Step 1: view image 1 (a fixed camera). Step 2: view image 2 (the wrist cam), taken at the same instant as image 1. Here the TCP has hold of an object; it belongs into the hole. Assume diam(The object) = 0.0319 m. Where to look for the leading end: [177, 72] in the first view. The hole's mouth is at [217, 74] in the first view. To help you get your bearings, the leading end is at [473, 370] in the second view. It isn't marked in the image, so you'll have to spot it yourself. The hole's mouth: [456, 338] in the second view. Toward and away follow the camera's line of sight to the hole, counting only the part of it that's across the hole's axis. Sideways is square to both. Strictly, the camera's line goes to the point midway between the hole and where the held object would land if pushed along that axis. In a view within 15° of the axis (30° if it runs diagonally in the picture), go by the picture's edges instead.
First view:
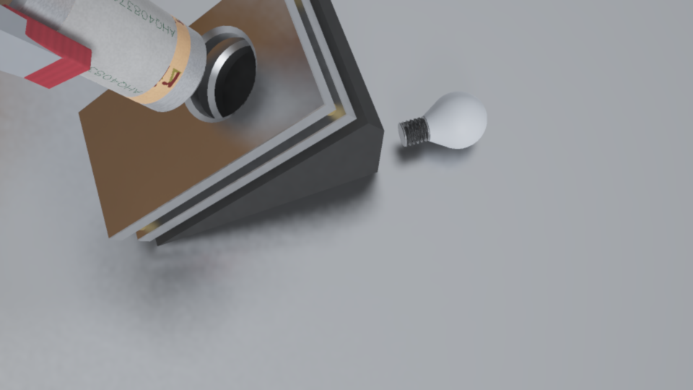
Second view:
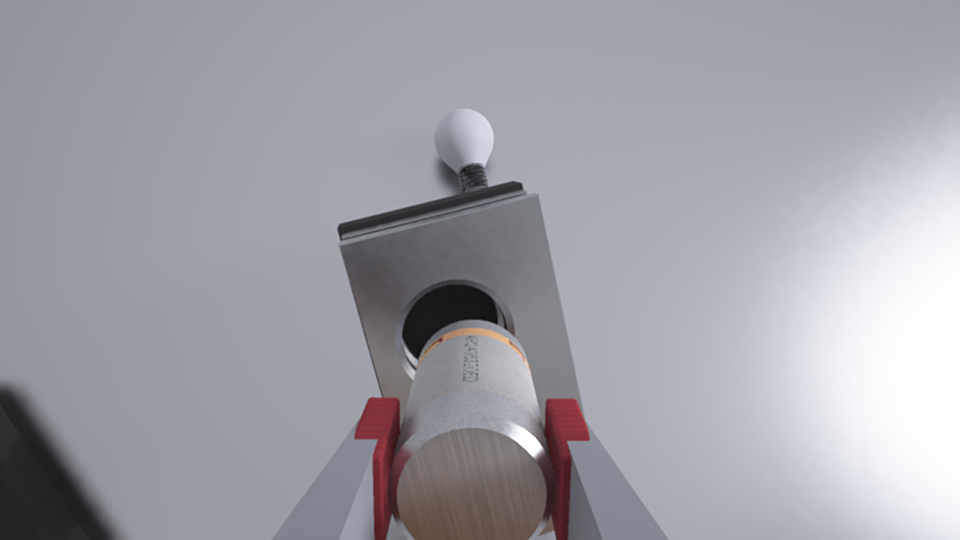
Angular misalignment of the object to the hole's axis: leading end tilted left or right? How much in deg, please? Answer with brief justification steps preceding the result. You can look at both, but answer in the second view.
Leading end at [473, 370]
50 mm back along its center line: [472, 458]
If it were straight, that would be at [510, 454]
The difference has a component of 36.3 px left
At about 4.79 px/mm, that's 36.3 / 4.79 = 7.6 mm
Its back end leans asin(7.6 / 50) = 9° that way, so its leading end points right
=> right, 9°
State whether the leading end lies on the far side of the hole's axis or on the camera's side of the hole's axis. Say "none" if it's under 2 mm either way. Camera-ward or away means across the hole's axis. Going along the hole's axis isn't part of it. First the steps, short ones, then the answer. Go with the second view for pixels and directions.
The second view: leading end at [473, 370], hole at [456, 338]
The first view: leading end at [177, 72], hole at [217, 74]
Let g be the gap along the axis, d the offset away from the second view's camera, and s the offset to the right in the second view
s ≈ 0.6 mm
In the second view it looks 10.6 mm out along the axis: 0.32 g + 0.95 d = 10.6
In the first view it looks 13.4 mm out along the axis: 0.7 g + 0.38 d - 0.6 s = 13.4
Solving: g = 16.6 mm, d = 5.6 mm
=> far side
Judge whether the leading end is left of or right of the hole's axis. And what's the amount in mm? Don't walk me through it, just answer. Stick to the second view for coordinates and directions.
right, 0.6 mm
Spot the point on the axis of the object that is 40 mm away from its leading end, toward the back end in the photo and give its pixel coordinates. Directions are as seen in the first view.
[80, 17]
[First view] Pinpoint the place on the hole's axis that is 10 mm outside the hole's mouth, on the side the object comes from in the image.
[199, 66]
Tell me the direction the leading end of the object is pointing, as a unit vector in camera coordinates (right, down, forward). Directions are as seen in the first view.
[0.52, 0.25, 0.82]
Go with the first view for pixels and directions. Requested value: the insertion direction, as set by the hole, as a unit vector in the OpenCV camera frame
[0.49, 0.09, 0.87]
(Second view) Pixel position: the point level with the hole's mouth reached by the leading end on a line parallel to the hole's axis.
[464, 352]
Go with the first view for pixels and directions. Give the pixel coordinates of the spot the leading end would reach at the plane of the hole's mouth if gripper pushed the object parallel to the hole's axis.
[208, 84]
